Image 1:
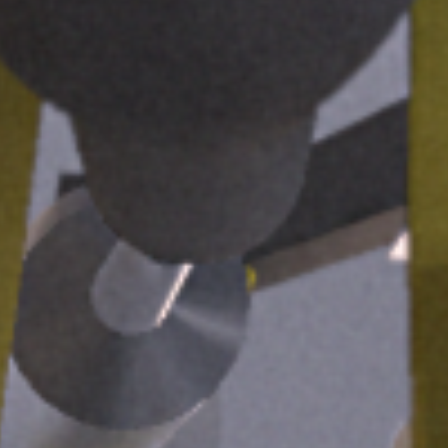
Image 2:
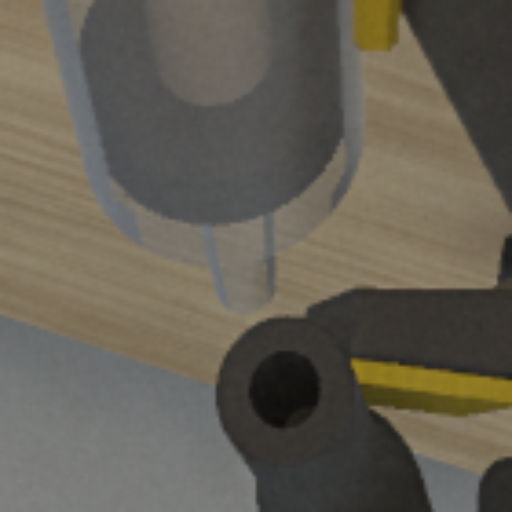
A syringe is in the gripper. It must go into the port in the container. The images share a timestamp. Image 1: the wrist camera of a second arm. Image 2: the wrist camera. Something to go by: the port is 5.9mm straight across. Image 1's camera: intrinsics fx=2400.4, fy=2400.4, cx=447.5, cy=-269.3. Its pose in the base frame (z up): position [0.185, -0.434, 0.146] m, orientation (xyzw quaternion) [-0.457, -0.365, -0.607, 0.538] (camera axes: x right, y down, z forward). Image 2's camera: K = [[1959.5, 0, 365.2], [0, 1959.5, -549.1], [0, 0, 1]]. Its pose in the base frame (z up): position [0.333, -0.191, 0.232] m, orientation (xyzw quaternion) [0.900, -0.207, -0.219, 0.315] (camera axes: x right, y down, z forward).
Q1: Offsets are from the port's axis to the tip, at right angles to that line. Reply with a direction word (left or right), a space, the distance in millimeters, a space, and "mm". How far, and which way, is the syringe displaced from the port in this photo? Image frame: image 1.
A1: left 1.7 mm

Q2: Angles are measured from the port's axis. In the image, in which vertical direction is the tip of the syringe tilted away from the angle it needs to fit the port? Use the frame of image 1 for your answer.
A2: Up

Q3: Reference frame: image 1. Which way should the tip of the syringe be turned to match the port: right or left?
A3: Left
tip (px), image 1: (169, 230)
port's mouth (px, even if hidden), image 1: (195, 152)
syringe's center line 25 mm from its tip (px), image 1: (126, 302)
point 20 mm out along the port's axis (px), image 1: (197, 214)
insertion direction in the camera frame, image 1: [0.09, -0.35, -0.93]
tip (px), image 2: (246, 282)
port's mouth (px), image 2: (284, 389)
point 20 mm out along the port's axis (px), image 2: (254, 329)
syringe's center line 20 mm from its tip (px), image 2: (228, 158)
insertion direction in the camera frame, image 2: [0.08, 0.60, 0.80]
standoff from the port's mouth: 26.5 mm
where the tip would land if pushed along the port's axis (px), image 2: (287, 366)
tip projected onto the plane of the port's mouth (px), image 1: (162, 152)

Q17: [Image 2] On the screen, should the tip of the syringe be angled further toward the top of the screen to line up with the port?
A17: Yes
